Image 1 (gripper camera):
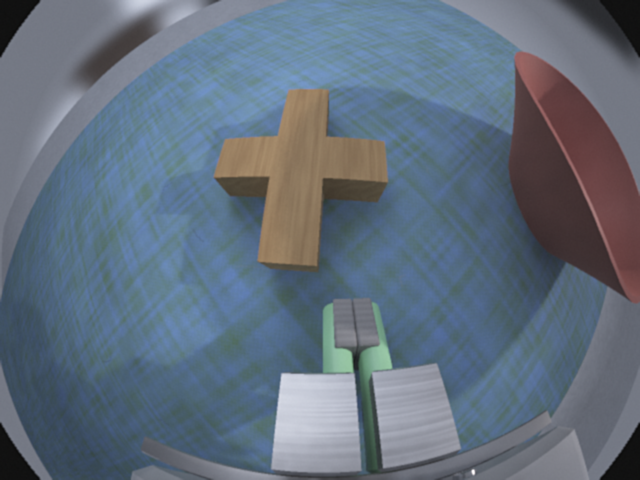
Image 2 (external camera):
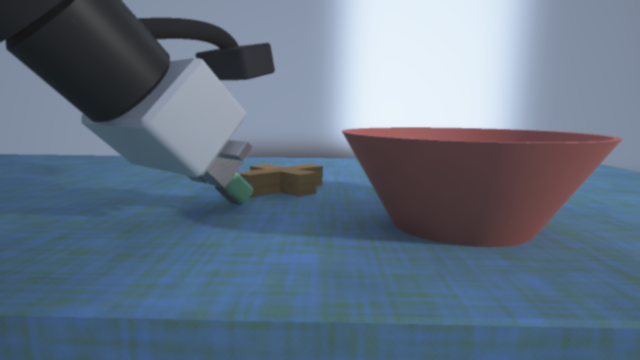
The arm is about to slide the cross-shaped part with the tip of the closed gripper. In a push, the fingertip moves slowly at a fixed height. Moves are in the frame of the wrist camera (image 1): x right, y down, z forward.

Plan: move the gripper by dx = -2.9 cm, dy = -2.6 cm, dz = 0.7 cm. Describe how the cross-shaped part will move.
It slides, and turns clockwise by about 15° (seen from above).

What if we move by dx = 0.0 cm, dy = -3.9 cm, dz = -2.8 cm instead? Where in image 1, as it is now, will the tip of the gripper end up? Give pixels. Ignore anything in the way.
[365, 205]

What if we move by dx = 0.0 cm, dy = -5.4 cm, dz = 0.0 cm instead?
[350, 178]
